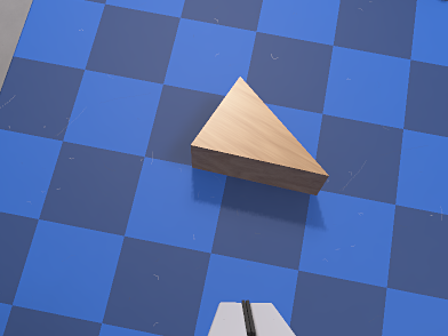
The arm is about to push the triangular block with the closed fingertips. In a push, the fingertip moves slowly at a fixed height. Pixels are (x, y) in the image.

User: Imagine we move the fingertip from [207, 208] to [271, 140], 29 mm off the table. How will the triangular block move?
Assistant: It slides, and turns counterclockwise by about 25° (seen from above).
